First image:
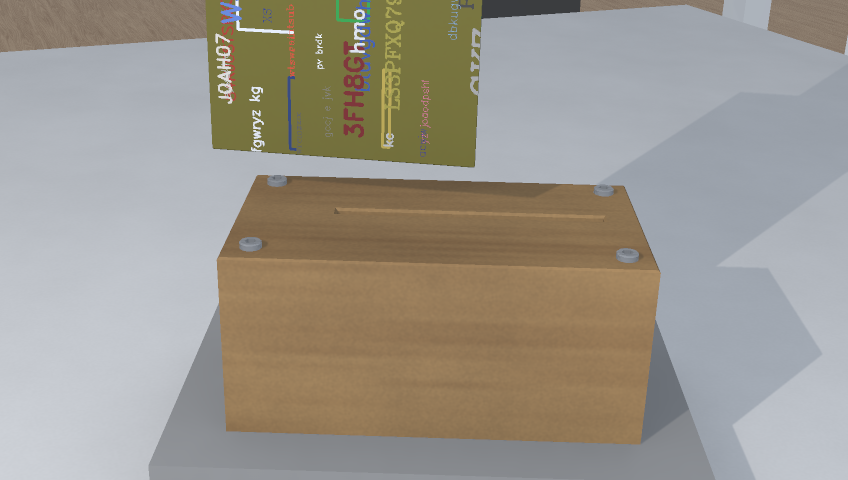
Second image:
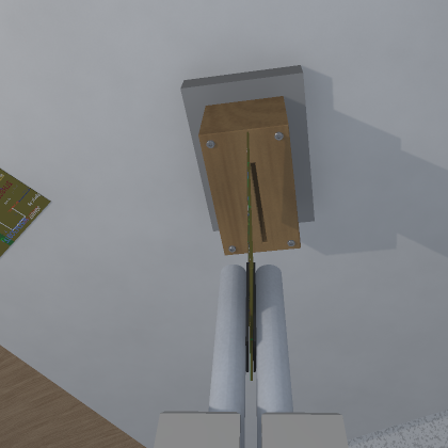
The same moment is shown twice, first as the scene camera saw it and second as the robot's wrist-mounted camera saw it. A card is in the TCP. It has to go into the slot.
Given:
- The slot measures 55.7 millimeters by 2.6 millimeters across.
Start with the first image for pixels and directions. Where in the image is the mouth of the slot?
(470, 214)

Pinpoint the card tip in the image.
(341, 157)

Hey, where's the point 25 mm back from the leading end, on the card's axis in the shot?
(341, 34)

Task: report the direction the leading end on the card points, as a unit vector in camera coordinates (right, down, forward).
[-0.03, 0.93, 0.37]

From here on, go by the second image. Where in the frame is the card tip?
(247, 179)

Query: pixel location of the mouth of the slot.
(259, 205)

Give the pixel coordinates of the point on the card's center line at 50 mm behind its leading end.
(249, 249)

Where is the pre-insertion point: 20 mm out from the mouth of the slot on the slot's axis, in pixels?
(260, 229)

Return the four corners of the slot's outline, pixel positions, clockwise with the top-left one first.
(250, 163), (255, 163), (267, 242), (262, 243)

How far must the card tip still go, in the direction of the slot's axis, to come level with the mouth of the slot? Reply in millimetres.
12.7 mm

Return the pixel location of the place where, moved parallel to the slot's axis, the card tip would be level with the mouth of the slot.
(248, 166)

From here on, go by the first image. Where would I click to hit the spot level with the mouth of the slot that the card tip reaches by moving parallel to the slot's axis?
(342, 215)

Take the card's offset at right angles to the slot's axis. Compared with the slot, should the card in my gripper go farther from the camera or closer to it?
It should go farther from the camera.

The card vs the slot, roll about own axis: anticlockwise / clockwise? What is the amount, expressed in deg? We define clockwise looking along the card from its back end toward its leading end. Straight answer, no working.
clockwise, 8 degrees

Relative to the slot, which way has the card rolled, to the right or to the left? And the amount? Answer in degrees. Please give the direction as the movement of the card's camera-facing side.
left, 8 degrees

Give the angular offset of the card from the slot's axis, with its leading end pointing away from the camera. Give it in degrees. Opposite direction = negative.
-1

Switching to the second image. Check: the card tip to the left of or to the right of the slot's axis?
left
